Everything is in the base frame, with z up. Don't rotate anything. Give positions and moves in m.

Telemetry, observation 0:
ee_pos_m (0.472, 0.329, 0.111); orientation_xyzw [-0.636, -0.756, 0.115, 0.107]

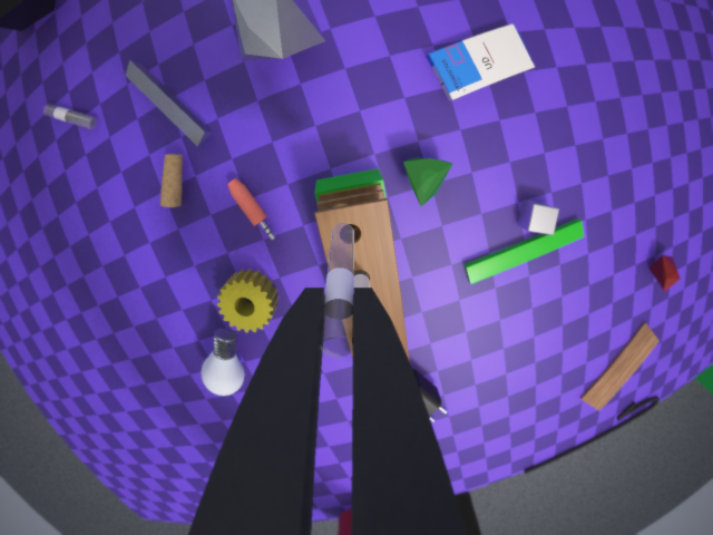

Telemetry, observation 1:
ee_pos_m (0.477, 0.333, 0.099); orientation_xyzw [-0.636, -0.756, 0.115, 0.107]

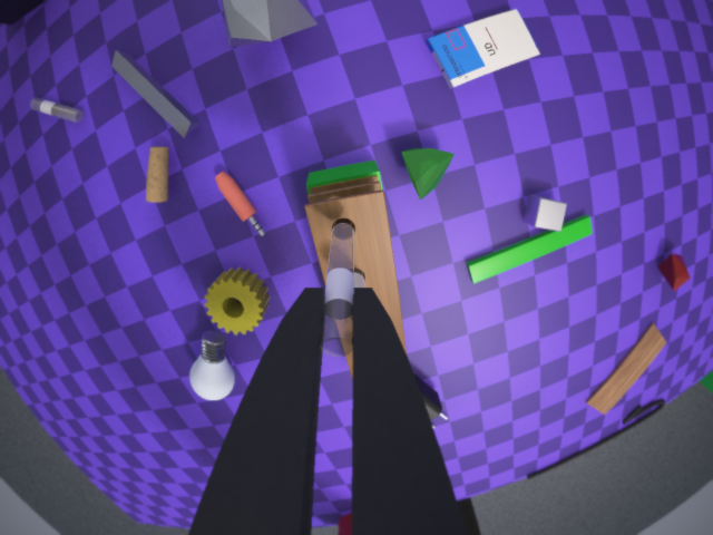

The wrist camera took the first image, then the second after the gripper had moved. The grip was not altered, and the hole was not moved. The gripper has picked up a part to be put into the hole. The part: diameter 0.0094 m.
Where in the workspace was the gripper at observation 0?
(0.472, 0.329, 0.111)
